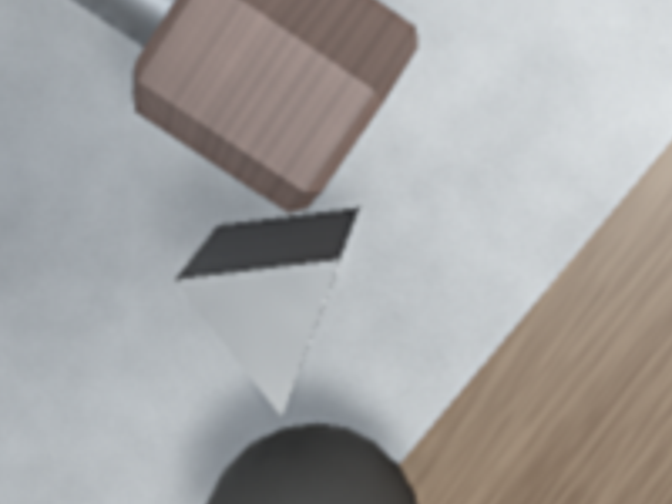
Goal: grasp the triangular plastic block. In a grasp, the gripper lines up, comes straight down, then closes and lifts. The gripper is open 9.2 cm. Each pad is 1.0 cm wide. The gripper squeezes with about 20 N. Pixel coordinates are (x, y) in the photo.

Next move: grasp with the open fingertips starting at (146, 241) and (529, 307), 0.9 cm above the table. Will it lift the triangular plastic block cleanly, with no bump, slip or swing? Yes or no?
Yes
